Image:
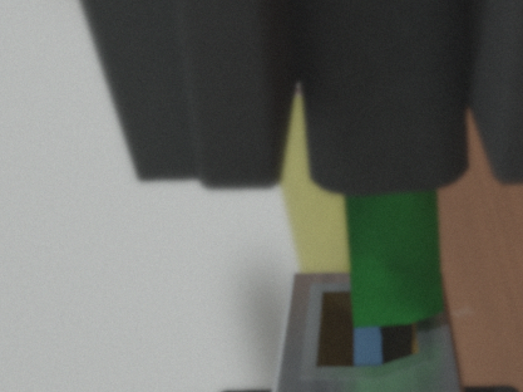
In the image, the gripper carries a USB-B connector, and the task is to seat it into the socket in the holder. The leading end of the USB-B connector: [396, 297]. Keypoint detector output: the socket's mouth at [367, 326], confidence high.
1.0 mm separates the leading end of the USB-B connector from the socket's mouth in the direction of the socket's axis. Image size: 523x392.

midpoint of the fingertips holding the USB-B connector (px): [381, 113]
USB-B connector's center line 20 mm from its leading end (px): [381, 71]
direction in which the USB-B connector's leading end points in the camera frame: [0.07, 0.97, 0.24]
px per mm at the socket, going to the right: 12.1
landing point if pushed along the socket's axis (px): [396, 307]
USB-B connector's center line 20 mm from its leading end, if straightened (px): [398, 79]
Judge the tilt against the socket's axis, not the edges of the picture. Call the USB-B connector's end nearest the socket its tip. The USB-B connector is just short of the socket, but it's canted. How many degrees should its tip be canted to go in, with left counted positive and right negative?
+4°
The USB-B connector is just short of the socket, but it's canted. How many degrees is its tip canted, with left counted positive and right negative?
-4°
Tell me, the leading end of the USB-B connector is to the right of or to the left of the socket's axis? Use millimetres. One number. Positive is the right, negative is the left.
2
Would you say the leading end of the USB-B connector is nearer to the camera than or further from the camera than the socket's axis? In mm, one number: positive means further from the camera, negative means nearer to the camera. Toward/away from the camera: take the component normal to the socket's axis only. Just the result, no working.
2
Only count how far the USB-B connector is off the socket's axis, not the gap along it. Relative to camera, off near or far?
Far
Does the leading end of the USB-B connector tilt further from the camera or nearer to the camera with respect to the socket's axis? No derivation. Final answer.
nearer
